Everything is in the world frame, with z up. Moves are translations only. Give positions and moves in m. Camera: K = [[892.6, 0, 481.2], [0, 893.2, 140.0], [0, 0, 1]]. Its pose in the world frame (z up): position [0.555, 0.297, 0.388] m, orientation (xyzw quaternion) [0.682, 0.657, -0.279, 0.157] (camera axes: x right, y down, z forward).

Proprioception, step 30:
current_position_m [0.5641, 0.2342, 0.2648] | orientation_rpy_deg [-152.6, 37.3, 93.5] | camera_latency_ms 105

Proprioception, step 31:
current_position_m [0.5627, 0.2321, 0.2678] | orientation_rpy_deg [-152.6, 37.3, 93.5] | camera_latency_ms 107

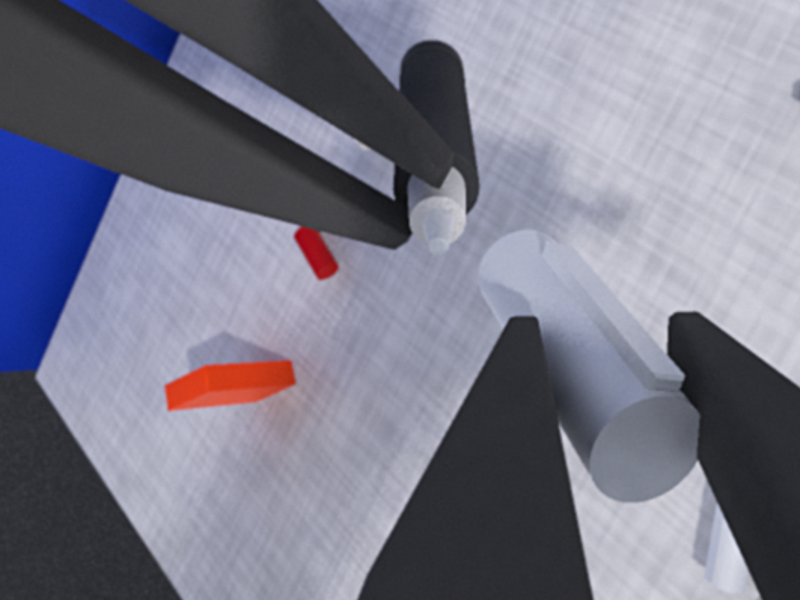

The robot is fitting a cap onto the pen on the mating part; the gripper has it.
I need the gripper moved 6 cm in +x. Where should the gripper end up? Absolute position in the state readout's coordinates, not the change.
[0.6227, 0.2321, 0.2678]
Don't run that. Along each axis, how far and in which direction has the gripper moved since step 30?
[-0.0014, -0.0021, 0.0030]
